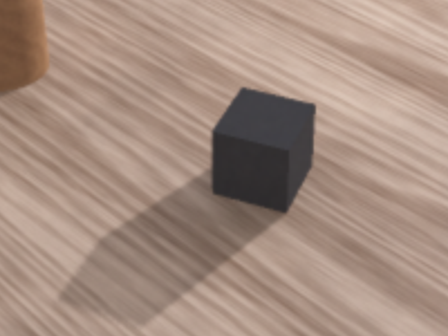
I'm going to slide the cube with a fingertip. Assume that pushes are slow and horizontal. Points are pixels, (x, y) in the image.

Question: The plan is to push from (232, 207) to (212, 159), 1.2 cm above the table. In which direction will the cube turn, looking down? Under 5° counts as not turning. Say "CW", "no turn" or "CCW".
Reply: CW
